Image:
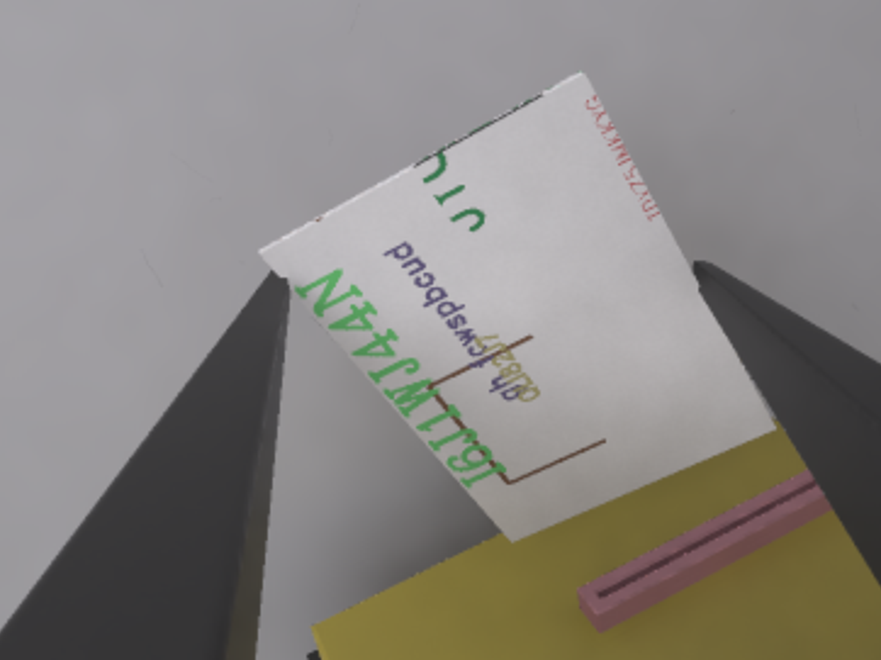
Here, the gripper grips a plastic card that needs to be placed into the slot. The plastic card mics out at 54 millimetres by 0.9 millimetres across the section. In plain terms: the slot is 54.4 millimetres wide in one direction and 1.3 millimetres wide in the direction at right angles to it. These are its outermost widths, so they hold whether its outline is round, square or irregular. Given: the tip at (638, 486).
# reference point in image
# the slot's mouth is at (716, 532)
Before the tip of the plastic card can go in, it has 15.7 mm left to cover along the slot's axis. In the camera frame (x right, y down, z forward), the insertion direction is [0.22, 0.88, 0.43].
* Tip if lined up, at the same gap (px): (712, 472)
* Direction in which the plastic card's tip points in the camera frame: [0.53, 0.69, 0.49]
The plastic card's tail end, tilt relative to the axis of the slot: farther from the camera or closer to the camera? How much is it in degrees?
Closer, 13°
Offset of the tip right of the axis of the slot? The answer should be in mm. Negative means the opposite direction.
-13
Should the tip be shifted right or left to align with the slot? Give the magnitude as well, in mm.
Right, 13 mm
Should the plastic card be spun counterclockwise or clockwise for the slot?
Counterclockwise
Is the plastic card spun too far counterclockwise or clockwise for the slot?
Clockwise
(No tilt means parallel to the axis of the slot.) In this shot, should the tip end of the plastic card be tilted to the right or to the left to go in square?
It should be tilted to the left.
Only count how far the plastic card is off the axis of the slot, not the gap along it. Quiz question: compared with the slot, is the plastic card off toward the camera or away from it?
Toward it
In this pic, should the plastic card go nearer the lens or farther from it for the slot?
Farther
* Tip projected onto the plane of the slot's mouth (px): (645, 546)
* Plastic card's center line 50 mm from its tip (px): (522, 321)
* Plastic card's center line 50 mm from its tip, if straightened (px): (613, 262)
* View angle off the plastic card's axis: 37°
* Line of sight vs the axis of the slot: 43°
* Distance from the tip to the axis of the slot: 14 mm
